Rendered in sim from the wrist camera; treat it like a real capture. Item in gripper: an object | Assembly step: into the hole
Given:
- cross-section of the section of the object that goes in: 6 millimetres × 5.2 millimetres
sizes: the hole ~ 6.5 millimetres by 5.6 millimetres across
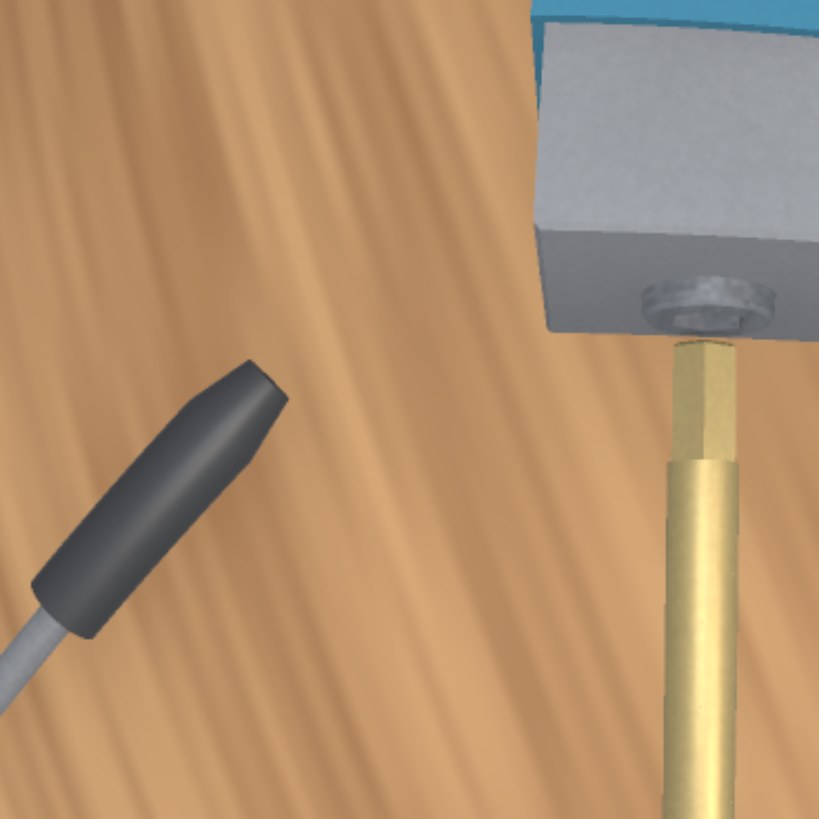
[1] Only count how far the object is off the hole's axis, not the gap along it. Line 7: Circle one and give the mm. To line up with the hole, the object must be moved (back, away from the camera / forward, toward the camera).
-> Forward, toward the camera, 2.5 mm
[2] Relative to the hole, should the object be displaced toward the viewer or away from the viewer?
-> Toward the viewer
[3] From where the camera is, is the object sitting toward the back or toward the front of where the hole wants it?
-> back
